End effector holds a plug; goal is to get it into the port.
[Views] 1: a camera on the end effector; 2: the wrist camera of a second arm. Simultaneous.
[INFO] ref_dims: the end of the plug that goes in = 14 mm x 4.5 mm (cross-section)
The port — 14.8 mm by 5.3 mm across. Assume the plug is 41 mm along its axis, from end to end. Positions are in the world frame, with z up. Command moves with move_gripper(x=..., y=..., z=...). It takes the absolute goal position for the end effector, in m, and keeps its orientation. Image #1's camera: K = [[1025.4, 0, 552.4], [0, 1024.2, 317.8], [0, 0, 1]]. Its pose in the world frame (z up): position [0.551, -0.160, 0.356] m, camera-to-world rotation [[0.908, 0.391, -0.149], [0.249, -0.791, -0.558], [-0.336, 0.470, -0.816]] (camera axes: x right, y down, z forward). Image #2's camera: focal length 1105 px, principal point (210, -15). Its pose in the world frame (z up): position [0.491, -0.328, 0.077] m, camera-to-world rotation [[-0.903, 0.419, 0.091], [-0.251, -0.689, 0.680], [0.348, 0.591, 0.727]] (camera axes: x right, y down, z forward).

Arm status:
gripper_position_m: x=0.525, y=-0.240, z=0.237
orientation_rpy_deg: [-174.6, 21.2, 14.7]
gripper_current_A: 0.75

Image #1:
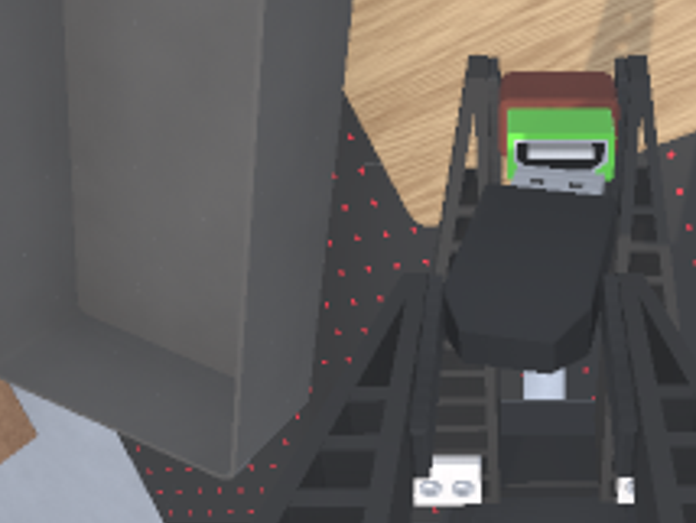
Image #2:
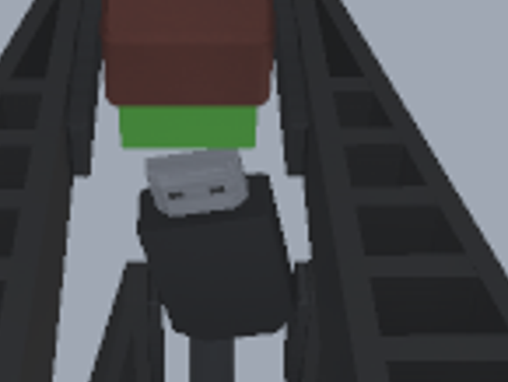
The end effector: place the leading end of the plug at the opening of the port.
move_gripper(x=0.521, y=-0.242, z=0.226)
